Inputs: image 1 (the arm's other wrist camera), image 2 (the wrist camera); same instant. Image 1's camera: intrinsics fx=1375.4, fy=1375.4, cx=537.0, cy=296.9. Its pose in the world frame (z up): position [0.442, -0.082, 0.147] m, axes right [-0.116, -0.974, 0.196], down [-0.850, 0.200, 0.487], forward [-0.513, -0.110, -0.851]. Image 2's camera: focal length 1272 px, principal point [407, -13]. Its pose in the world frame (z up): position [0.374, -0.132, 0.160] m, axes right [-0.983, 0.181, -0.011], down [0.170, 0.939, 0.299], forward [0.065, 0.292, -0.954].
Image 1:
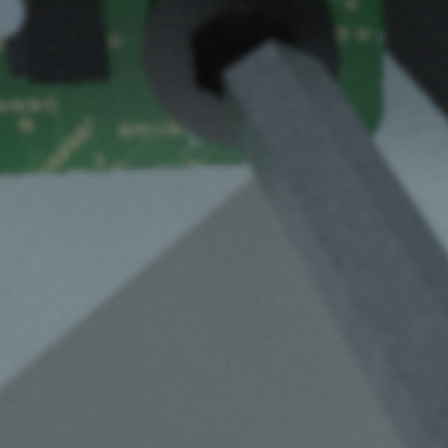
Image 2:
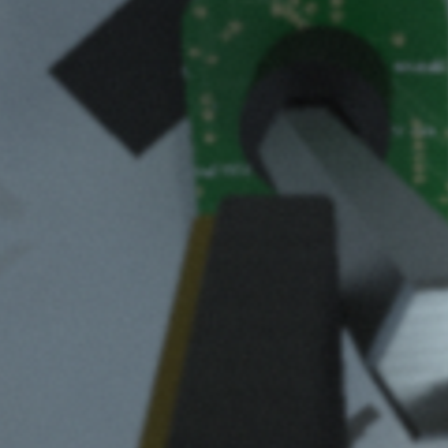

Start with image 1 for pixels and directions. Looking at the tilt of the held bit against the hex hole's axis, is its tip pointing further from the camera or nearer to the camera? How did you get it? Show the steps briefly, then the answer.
Tip at [269, 86]
30 mm back along its center line: [397, 296]
If it were straight, that would be at [282, 240]
The difference has a component of 74.2 px further from the camera
At about 12.26 px/mm, that's 74.2 / 12.26 = 6.1 mm
Its rear end leans asin(6.1 / 30) = 12° that way, so its tip points nearer to the camera
Answer: nearer

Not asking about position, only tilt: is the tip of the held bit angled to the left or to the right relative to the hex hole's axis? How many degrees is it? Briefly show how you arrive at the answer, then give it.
Tip at [269, 86]
30 mm back along its center line: [397, 296]
If it were straight, that would be at [282, 240]
The difference has a component of 114.0 px to the right
At about 14.02 px/mm, that's 114.0 / 14.02 = 8.1 mm
Its rear end leans asin(8.1 / 30) = 16° that way, so its tip points to the left
Answer: 16° left

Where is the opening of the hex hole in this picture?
[242, 57]

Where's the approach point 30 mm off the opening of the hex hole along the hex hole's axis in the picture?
[248, 193]

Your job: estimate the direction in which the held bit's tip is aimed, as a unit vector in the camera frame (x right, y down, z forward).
[-0.44, -0.62, 0.65]

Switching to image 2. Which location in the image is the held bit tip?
[302, 147]

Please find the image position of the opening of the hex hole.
[314, 132]

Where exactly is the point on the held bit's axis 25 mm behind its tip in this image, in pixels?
[331, 185]

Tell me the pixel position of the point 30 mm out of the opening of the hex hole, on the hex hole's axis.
[289, 259]

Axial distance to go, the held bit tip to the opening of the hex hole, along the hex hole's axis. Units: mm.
9.0 mm

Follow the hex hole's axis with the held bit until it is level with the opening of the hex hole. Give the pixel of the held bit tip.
[309, 115]

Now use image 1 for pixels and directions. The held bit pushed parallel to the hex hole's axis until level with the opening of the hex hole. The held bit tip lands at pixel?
[266, 52]
